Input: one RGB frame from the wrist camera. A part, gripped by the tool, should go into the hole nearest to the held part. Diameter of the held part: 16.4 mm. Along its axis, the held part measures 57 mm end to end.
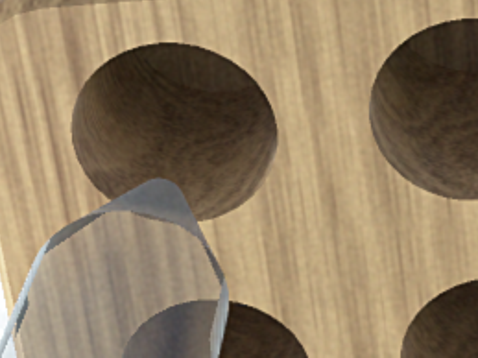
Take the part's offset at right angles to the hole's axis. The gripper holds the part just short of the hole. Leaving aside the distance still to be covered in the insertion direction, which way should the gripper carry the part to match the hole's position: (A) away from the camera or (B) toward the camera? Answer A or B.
B
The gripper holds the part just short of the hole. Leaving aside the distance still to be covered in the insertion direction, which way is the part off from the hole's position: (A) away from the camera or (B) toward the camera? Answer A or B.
A
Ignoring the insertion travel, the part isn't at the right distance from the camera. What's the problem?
It's too far from the camera.
